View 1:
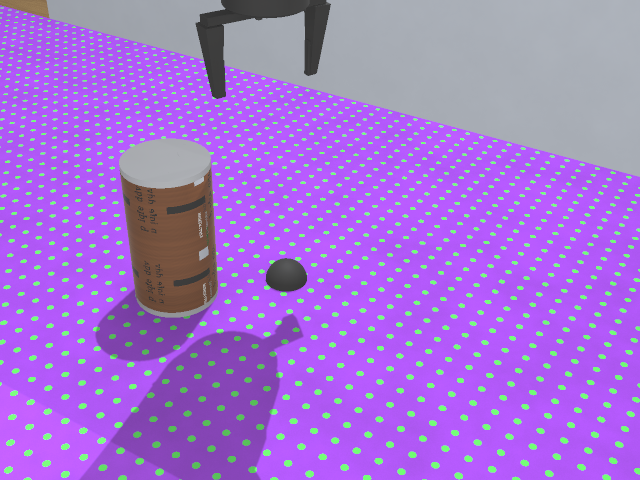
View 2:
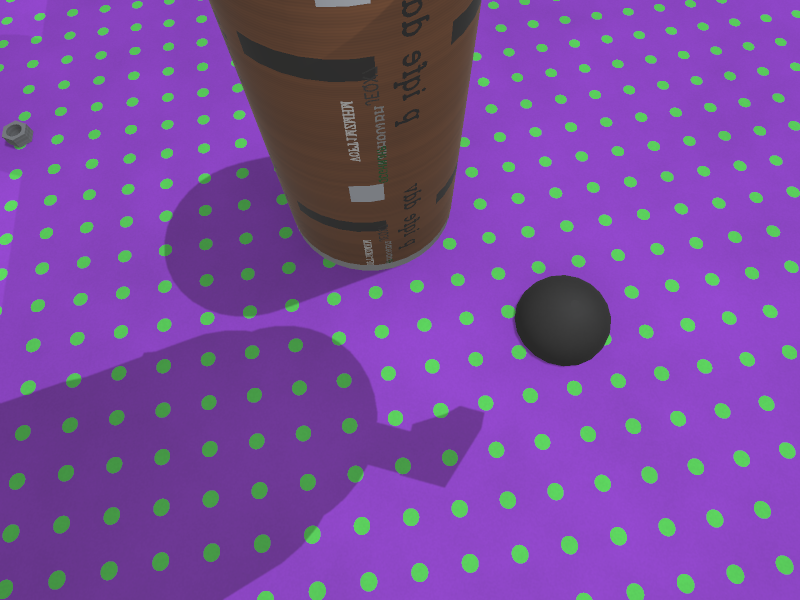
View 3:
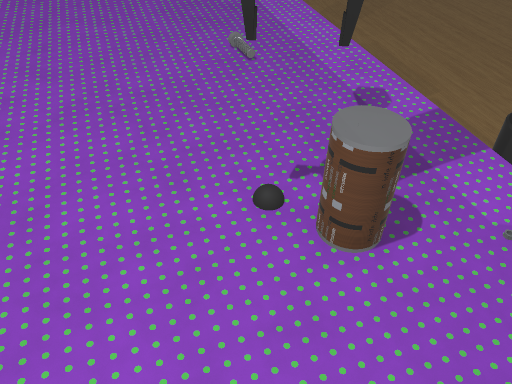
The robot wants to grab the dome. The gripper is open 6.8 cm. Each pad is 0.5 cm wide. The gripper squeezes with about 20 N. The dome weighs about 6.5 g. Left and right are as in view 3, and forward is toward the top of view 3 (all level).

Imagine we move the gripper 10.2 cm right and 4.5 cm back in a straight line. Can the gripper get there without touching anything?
Yes
